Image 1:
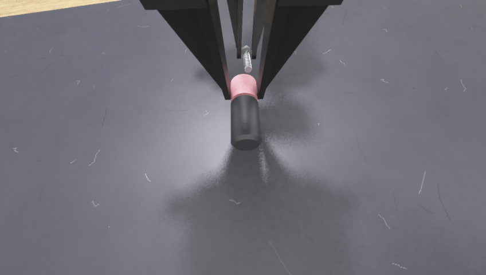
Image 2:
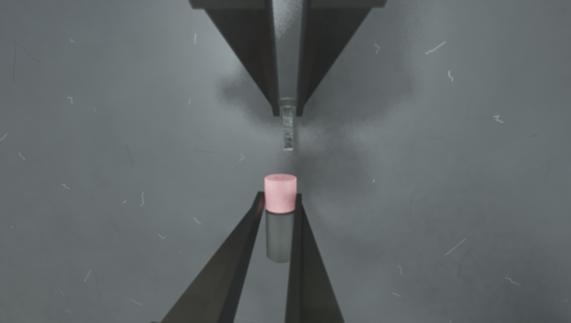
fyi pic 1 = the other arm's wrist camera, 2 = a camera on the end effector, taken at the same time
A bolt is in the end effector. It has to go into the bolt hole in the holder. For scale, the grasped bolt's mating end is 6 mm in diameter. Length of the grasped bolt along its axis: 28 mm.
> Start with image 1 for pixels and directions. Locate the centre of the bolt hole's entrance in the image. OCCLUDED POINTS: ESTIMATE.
x=243, y=83
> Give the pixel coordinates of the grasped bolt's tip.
x=248, y=69
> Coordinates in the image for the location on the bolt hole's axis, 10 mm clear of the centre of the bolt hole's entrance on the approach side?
x=242, y=74
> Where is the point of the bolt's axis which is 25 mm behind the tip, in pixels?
x=246, y=53
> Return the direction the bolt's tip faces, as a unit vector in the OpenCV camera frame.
[0.05, 0.80, -0.60]
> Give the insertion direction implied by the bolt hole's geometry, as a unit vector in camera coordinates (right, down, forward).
[0.04, 0.86, -0.50]
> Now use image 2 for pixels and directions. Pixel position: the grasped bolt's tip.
x=288, y=149
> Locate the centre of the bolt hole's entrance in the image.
x=280, y=177
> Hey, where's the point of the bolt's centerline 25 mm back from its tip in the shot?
x=287, y=105
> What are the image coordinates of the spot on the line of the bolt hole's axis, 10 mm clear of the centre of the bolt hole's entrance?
x=280, y=160
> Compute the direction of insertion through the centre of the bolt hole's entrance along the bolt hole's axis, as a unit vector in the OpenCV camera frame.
[0.00, 0.99, 0.17]
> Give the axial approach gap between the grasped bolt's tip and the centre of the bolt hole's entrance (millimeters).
16.1 mm
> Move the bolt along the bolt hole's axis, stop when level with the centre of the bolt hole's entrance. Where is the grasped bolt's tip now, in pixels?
x=288, y=177
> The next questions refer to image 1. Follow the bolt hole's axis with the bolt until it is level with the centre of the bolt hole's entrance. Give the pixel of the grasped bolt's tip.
x=249, y=84
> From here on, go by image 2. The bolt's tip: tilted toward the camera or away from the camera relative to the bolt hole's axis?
Toward
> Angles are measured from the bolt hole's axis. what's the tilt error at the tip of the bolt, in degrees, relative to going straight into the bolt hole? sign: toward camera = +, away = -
+7°
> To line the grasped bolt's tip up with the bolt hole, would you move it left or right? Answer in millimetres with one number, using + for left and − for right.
4.4
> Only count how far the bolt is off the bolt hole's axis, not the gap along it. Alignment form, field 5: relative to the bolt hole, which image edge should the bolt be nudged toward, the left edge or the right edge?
Left edge
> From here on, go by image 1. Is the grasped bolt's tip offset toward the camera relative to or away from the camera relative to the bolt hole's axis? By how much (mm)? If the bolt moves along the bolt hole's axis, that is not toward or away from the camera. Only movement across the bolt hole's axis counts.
Away, 1.1 mm
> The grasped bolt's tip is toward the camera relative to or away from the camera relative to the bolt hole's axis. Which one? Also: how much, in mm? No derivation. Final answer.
Away, 1.1 mm
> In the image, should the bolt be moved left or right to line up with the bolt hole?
Left
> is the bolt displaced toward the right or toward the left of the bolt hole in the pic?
toward the right
